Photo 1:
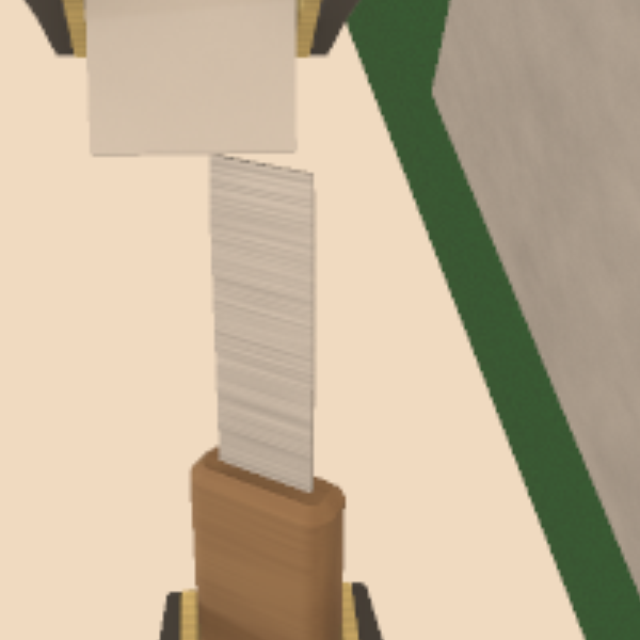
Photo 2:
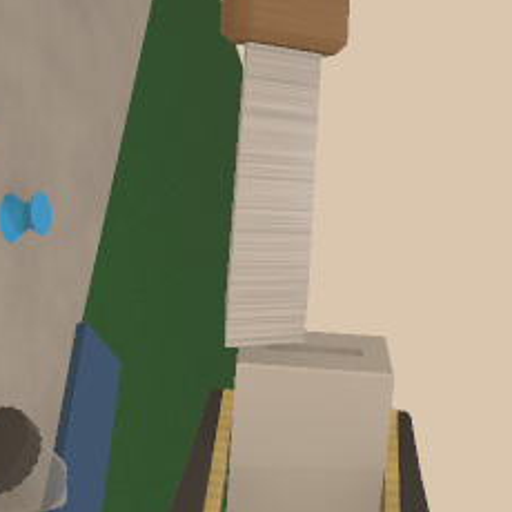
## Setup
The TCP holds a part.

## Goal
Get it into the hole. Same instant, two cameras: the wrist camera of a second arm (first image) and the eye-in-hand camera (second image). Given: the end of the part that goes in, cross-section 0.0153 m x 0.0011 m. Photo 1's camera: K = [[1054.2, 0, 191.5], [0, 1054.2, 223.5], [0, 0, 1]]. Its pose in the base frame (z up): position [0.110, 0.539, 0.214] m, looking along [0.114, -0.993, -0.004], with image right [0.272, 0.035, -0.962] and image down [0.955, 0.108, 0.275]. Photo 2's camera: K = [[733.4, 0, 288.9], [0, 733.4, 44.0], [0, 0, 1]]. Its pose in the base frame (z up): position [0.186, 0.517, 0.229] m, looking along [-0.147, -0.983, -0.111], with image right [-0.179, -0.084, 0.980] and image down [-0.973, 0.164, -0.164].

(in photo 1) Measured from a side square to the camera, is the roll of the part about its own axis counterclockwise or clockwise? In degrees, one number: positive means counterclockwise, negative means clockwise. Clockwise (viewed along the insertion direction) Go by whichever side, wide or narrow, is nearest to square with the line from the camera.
29

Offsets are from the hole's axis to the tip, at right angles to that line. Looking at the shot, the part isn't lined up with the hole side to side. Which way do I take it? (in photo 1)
Left

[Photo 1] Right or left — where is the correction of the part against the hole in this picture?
Left

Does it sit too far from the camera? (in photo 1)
No.

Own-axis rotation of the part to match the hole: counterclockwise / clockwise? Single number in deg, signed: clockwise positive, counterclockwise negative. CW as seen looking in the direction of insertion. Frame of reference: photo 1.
30

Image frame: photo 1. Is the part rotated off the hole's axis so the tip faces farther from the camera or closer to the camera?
closer

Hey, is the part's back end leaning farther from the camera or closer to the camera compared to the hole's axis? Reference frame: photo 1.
farther

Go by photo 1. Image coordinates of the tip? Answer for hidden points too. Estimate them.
[260, 163]

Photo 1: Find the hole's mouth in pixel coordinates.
[194, 153]

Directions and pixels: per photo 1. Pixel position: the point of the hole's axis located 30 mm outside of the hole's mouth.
[199, 379]

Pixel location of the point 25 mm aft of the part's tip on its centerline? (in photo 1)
[263, 330]

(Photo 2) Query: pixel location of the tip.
[265, 344]

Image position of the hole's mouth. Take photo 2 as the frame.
[314, 349]

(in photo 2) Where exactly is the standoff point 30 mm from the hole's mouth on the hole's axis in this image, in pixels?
[329, 180]

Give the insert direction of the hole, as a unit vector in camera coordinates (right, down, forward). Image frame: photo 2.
[-0.07, 0.98, 0.17]

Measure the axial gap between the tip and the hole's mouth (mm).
1.4

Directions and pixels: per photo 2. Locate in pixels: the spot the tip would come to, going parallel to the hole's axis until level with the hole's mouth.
[264, 352]

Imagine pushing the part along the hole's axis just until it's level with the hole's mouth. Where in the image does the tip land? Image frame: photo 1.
[260, 152]

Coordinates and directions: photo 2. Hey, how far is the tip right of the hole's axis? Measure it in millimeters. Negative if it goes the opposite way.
-8.3
